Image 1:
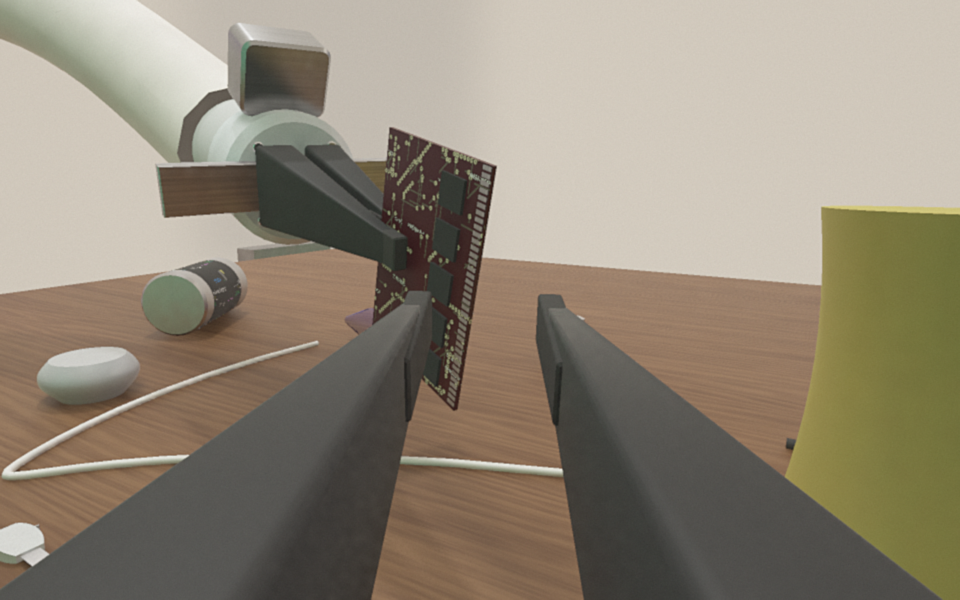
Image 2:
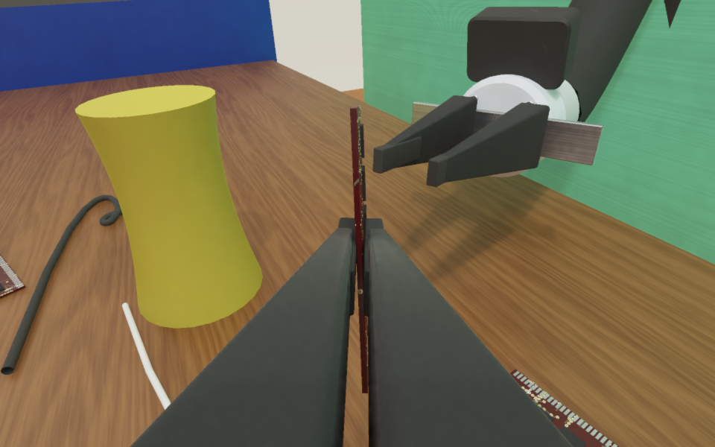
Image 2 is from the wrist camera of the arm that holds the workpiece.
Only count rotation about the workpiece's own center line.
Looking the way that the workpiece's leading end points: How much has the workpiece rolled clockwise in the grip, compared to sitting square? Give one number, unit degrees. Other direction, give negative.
-3
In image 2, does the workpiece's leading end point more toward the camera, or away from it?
Away
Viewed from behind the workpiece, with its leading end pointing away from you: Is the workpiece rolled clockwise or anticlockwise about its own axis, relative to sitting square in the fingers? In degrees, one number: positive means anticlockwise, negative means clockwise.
3
